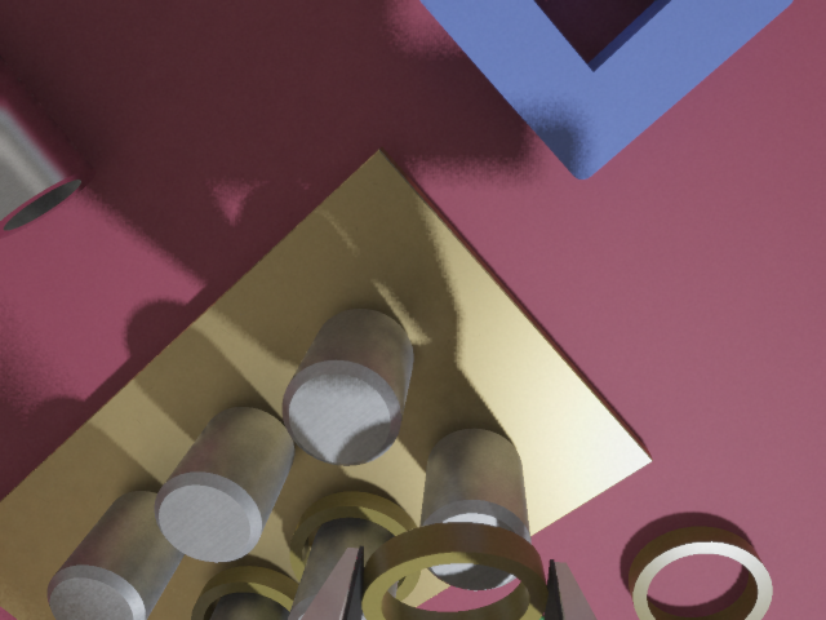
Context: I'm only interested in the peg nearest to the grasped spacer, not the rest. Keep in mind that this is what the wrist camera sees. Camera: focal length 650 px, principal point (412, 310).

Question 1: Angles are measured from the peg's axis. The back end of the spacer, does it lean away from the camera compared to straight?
Yes

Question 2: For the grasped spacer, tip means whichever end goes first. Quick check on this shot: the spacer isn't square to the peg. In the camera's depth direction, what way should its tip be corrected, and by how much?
Away from the camera, 16°

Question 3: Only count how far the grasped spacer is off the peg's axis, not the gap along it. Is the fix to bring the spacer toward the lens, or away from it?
Away from the lens, 1.7 mm.

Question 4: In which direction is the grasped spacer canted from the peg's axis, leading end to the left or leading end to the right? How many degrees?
Left, 6°

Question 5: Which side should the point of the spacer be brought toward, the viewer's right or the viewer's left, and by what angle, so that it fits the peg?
The viewer's right, 6°

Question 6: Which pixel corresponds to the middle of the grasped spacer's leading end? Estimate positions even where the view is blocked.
(452, 574)

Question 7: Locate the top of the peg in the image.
(474, 553)

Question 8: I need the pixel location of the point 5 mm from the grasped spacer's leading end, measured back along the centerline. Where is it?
(454, 597)

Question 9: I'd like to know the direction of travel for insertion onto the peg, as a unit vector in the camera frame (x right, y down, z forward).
[0.09, -0.36, 0.93]

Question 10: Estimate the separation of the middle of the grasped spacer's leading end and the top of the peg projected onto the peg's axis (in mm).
8.5 mm

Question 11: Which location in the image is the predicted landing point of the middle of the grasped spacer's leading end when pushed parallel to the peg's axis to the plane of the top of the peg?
(454, 545)

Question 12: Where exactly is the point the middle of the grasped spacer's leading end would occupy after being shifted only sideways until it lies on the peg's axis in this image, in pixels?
(474, 582)

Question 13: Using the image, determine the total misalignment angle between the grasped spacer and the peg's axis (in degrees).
17°
